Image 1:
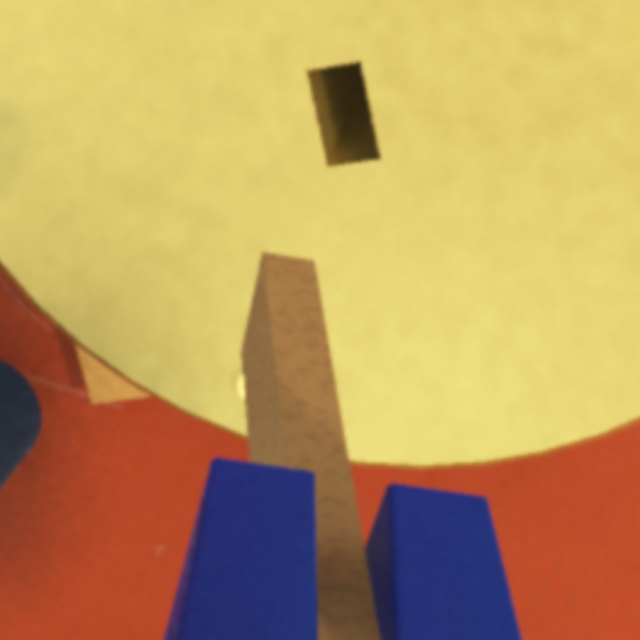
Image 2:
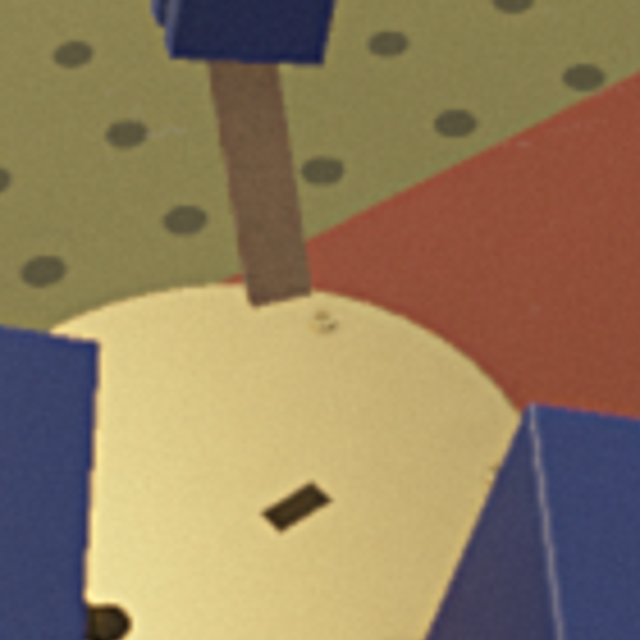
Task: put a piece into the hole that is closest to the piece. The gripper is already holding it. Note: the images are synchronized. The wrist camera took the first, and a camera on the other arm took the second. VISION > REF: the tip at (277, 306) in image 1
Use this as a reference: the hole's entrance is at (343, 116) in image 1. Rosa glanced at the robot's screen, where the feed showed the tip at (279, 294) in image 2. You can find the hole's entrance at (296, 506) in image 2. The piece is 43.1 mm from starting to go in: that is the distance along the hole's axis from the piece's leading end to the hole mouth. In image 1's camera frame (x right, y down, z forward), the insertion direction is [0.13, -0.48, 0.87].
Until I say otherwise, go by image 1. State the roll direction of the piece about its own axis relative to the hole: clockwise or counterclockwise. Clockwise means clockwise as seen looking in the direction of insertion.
Clockwise

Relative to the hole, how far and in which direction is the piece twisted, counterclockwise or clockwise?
It's twisted 24° clockwise.

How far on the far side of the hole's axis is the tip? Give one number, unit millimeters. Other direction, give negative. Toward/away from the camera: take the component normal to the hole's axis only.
0.2

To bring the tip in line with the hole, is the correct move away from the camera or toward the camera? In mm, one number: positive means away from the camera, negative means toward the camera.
-0.2

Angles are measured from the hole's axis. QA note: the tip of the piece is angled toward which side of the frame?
Left
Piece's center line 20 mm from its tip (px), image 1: (293, 435)
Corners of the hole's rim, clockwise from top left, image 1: (306, 71), (360, 62), (380, 160), (327, 168)
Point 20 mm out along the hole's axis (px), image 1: (315, 192)
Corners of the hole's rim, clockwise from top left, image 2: (259, 512), (311, 480), (333, 500), (280, 533)
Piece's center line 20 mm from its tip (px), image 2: (258, 166)
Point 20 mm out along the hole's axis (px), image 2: (288, 414)
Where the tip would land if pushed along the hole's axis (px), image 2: (297, 504)
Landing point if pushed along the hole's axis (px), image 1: (345, 119)

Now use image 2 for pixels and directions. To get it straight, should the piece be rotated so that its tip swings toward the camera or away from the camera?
Away from the camera

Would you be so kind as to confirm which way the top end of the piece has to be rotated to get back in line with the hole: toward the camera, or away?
Toward
